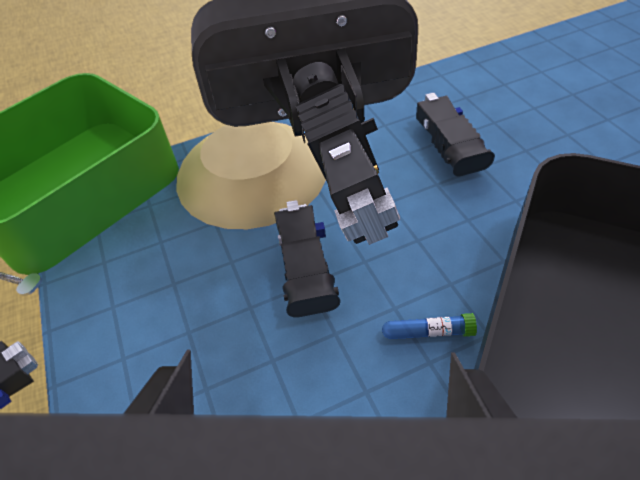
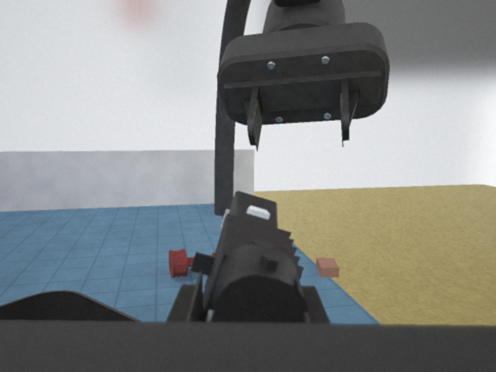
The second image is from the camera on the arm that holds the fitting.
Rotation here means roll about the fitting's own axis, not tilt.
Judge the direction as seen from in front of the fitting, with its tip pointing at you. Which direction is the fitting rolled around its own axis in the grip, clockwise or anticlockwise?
Anticlockwise
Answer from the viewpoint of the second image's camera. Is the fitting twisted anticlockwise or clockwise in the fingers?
Clockwise
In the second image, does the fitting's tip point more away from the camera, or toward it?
Away
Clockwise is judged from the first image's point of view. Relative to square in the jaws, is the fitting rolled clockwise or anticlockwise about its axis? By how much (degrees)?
Anticlockwise, 17°
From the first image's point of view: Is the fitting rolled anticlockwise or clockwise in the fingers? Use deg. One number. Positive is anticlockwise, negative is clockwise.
17
